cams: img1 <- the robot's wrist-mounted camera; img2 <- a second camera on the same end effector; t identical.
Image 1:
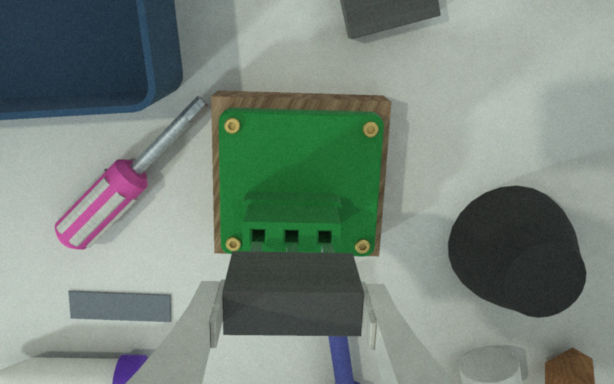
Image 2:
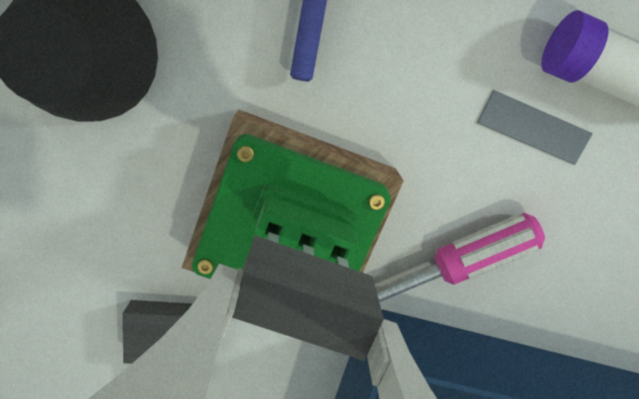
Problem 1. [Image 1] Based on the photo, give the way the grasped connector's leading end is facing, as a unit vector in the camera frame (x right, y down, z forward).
[-0.03, -0.30, 0.95]
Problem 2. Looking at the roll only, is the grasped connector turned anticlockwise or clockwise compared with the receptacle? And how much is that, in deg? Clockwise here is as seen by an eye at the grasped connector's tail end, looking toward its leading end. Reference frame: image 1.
0°
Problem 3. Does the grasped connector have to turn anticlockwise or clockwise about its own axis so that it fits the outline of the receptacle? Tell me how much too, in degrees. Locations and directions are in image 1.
0°
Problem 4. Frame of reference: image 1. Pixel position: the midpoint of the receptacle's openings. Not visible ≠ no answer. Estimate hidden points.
(291, 237)
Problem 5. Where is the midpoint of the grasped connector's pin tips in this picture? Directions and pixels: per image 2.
(306, 250)
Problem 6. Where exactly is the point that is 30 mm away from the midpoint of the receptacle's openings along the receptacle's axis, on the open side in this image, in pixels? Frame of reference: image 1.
(291, 274)
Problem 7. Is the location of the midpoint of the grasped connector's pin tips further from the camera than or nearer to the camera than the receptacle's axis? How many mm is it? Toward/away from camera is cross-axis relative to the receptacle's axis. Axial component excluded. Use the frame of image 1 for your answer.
0.5 mm further
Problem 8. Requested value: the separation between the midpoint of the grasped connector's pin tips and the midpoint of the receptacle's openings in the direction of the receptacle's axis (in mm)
8.5
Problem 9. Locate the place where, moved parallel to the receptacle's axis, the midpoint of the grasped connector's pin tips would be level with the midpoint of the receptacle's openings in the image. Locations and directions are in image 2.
(306, 241)
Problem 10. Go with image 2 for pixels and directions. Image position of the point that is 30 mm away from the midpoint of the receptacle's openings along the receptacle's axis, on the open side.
(306, 280)
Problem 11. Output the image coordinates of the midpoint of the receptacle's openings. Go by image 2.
(306, 242)
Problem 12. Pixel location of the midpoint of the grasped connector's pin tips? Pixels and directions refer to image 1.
(291, 247)
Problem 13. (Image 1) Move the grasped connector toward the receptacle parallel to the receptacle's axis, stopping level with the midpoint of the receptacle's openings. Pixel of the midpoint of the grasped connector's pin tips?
(291, 238)
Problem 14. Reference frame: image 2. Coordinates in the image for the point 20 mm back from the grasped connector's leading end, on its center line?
(306, 277)
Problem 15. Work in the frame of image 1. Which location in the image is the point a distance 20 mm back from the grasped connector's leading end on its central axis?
(292, 273)
